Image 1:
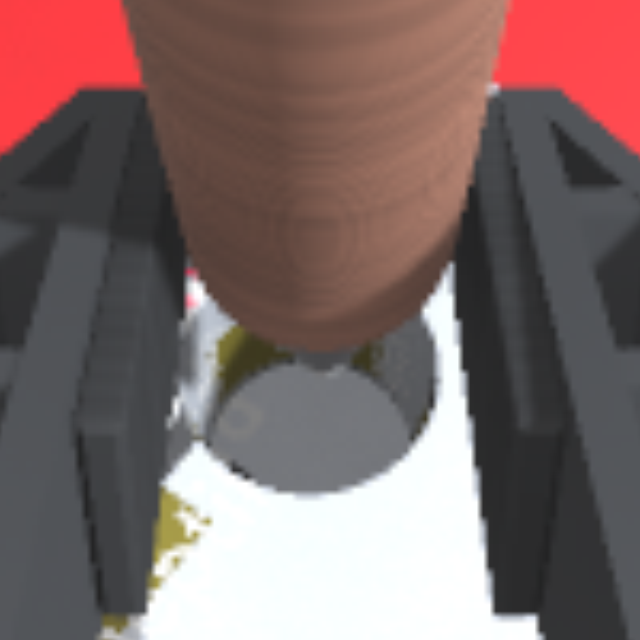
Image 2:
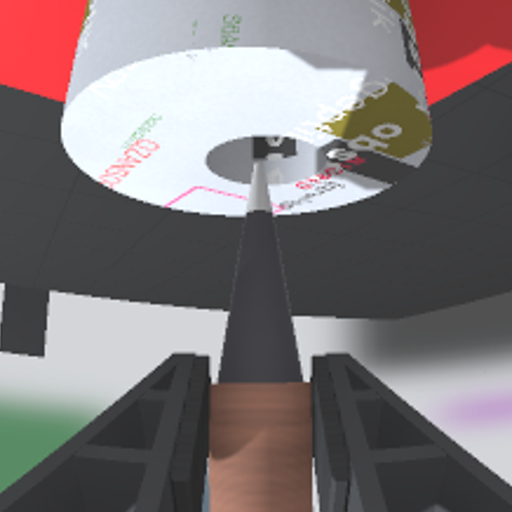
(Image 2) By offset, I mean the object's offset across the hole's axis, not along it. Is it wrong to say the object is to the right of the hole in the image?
Yes
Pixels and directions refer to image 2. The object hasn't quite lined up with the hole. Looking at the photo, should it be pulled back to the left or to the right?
It should be pulled back to the right.
